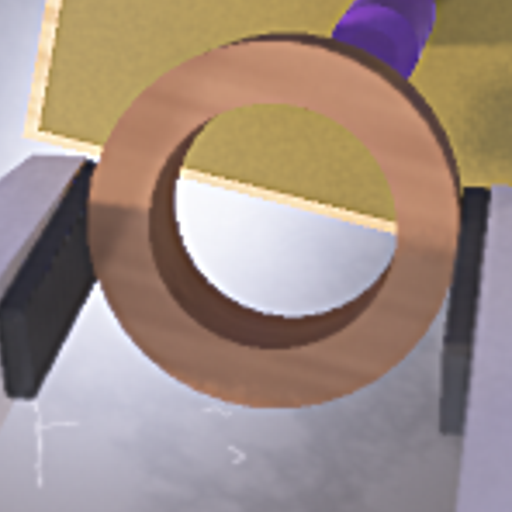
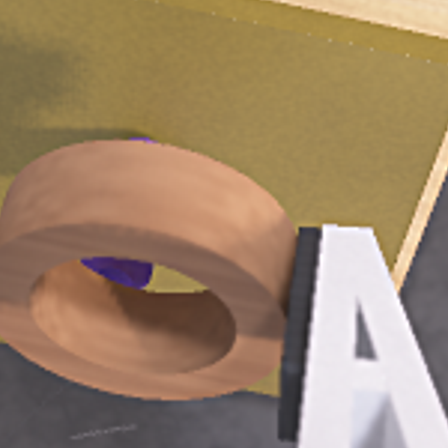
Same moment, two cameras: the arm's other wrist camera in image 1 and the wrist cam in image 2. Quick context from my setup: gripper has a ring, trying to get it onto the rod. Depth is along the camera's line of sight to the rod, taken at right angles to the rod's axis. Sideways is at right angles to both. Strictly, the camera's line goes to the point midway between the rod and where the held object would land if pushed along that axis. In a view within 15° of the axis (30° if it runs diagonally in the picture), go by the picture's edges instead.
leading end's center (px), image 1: (290, 203)
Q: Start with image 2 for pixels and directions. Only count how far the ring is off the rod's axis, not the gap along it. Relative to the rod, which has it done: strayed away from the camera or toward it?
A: toward
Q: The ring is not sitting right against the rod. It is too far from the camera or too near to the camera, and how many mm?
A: Too near to the camera, by 11.9 mm.
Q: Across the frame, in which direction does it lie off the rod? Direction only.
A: right
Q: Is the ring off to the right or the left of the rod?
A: It's off to the right.
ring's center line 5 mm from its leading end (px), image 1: (280, 216)
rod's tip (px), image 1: (371, 54)
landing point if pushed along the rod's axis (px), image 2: (160, 202)
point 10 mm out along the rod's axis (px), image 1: (352, 86)
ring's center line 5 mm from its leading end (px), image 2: (141, 283)
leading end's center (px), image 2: (152, 236)
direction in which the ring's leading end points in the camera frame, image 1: [0.04, -0.10, 0.99]
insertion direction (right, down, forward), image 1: [0.08, -0.23, 0.97]
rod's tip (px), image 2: (113, 281)
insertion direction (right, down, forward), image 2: [0.09, -0.64, 0.76]
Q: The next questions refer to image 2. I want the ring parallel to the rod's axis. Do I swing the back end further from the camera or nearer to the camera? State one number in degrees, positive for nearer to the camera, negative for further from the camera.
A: 8
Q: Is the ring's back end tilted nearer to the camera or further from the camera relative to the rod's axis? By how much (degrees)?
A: 8 degrees further
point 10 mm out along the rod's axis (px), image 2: (91, 363)
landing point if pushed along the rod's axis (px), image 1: (300, 185)
